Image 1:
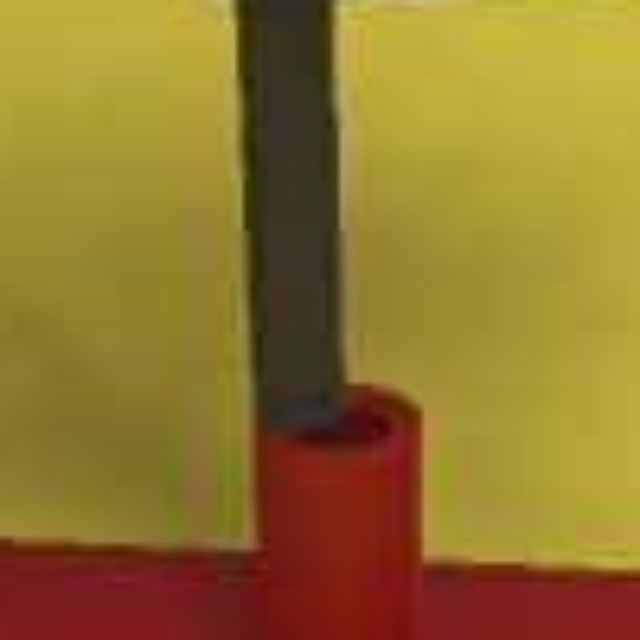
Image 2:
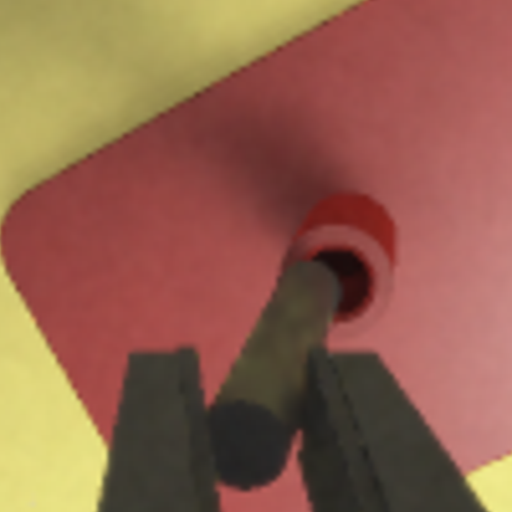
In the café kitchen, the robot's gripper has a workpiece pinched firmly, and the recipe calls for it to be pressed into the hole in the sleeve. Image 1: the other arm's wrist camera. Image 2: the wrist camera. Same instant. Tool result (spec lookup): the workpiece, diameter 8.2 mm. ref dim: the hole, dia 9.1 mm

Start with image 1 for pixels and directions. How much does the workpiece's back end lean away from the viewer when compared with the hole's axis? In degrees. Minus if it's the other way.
0
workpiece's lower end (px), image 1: (299, 411)
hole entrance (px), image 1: (338, 419)
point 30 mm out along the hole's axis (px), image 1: (334, 111)
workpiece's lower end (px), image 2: (308, 291)
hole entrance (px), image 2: (335, 283)
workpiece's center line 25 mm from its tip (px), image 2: (287, 341)
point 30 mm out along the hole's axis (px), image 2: (316, 341)
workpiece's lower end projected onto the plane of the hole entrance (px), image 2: (308, 290)
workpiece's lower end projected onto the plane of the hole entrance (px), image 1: (299, 414)
